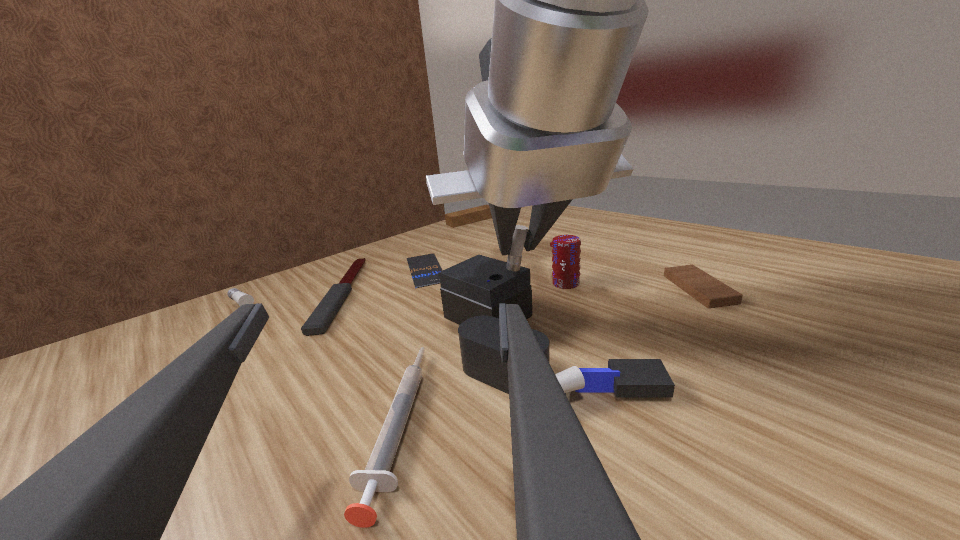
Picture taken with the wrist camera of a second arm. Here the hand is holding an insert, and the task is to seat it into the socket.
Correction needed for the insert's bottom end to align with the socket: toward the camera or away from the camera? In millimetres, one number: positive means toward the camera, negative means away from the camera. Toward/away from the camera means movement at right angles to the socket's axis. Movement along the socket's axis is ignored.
4.3
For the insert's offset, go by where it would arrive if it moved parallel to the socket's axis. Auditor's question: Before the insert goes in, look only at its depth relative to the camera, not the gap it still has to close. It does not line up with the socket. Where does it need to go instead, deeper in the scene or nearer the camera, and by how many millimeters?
Nearer the camera, 4.3 mm
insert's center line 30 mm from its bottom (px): [519, 228]
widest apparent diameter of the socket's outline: 14 px
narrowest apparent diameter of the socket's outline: 6 px
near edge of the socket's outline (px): [496, 280]
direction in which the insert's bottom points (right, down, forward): [-0.11, 0.94, 0.34]
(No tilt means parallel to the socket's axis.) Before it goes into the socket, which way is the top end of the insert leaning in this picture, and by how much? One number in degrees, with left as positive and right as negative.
-11°
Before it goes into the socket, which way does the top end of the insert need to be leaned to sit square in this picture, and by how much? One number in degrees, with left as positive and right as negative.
11°
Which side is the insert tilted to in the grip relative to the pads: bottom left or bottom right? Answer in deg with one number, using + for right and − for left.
-12
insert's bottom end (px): [512, 269]
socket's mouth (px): [496, 277]
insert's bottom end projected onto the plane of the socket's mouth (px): [513, 273]
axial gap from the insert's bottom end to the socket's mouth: 3.6 mm
